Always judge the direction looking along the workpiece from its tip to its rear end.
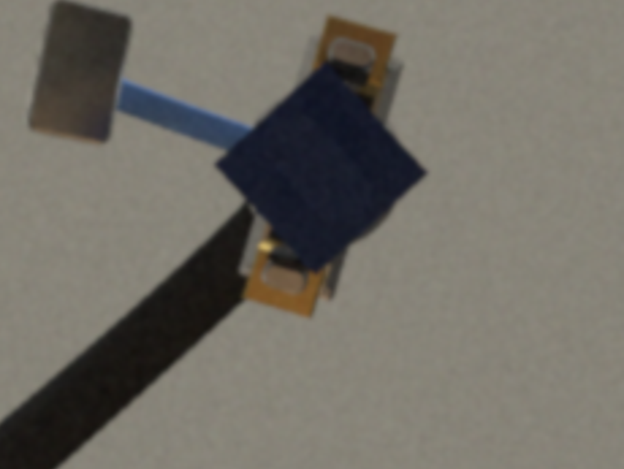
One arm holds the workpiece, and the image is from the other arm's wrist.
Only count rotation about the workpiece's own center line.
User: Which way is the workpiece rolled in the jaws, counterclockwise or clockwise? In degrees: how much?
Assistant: 31° clockwise
